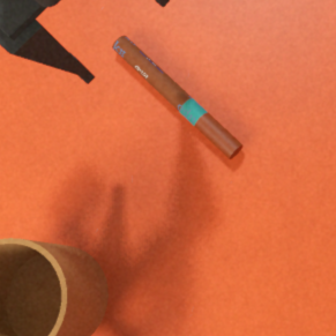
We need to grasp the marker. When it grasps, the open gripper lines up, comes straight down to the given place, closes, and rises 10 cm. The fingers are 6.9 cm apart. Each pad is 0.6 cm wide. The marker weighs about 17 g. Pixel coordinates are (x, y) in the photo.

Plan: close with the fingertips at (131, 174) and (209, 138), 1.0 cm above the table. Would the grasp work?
No
